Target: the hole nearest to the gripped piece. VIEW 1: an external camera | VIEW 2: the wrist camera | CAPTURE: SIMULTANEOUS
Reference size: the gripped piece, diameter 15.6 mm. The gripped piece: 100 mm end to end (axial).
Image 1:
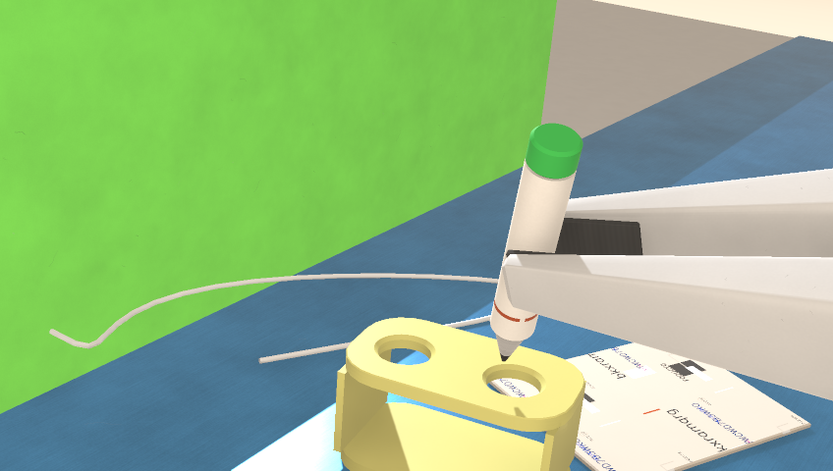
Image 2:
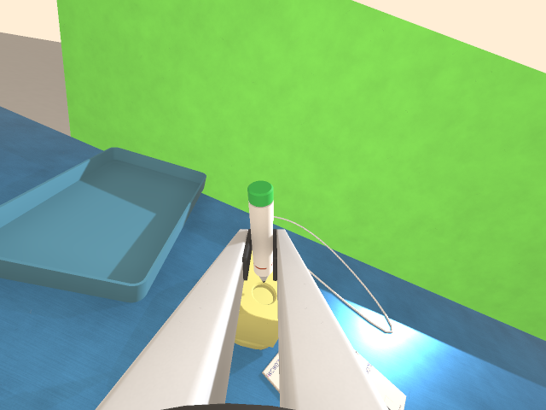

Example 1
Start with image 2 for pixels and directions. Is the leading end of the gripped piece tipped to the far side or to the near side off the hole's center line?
far side
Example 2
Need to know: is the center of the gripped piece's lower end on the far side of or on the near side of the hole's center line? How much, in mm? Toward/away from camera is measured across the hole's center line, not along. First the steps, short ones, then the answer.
Image 2: leading end at (263, 282), hole at (264, 293)
Image 1: leading end at (503, 360), hole at (514, 380)
Let g be the gap along the axis, d the offset away from image 2's camera, and s the offset to the right in image 2
s ≈ -4.3 mm
In image 2 it looks 7.9 mm out along the axis: 0.66 g + 0.75 d + 0.01 s = 7.9
In image 1 it looks -4.6 mm across the axis (right is positive): -0.86 d + 0.5 s = -4.6
Solving: g = 8.8 mm, d = 2.8 mm
=> far side, 2.8 mm
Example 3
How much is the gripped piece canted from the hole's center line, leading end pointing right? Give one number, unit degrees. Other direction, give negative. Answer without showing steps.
+15
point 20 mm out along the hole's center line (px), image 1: (520, 331)
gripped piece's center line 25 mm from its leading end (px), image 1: (515, 312)
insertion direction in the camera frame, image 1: [-0.08, 0.92, 0.39]
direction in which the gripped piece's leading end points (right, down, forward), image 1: [-0.10, 0.73, 0.68]
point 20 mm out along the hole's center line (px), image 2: (271, 277)
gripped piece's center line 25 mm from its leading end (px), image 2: (263, 264)
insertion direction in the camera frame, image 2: [-0.32, 0.81, 0.49]
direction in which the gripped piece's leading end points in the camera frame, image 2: [0.00, 0.77, 0.63]
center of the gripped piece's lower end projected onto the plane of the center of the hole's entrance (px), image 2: (260, 288)
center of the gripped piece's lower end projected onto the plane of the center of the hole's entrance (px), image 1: (501, 381)
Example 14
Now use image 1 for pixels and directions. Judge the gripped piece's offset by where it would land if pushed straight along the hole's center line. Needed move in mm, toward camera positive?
-2.3 mm
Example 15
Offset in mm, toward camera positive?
2.3 mm
